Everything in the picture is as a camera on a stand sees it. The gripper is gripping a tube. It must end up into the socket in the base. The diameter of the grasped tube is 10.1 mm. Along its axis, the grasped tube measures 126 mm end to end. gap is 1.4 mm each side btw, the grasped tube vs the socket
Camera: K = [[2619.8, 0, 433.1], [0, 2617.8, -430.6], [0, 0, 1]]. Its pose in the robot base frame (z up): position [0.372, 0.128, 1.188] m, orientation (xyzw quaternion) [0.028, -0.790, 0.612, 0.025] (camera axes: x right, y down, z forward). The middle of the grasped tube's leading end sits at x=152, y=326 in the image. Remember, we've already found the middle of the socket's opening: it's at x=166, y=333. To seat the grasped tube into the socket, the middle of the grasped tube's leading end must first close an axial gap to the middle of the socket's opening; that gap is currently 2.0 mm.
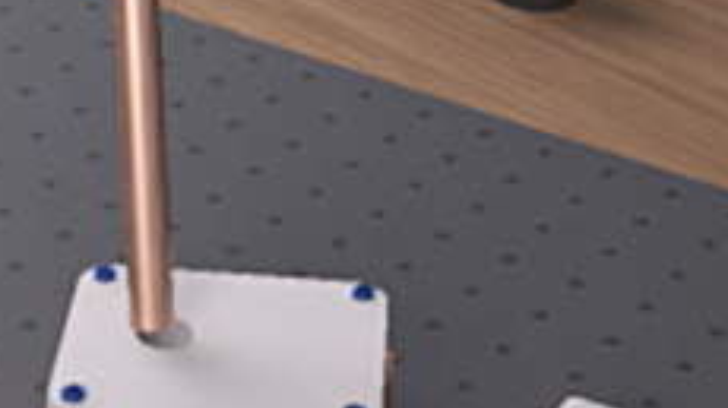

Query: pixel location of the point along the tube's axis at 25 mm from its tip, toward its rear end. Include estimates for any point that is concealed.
x=146, y=210

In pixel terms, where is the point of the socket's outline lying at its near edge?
x=165, y=348

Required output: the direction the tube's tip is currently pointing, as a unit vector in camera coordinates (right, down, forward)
[0.06, 0.99, -0.09]

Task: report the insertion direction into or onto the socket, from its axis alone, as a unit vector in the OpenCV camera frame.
[-0.07, 0.97, 0.25]

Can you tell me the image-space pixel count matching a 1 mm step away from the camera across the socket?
2.4

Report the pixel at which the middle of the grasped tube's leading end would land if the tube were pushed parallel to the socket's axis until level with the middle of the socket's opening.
x=152, y=334

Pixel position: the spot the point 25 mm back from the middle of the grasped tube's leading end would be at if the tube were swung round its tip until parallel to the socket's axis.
x=157, y=223

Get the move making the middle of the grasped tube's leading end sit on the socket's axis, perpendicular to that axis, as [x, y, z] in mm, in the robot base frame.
[-3.0, -0.9, 0.0]

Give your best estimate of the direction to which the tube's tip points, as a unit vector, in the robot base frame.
[-0.13, 0.33, -0.93]

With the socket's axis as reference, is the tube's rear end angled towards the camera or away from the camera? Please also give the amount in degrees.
20° away

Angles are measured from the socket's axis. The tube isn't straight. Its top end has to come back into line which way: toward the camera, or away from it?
toward

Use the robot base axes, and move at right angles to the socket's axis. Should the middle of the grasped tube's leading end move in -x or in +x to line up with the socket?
-x

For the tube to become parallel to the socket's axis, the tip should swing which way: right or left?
Left

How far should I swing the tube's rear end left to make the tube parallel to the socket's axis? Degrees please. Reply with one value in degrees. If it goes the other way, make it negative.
-6

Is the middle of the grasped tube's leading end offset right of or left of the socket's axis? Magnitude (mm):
3.1 mm left

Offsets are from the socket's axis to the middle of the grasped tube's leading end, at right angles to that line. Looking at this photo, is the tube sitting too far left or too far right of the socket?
It's sitting too far left.

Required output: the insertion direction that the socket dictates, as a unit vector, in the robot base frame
[0.00, 0.00, -1.00]
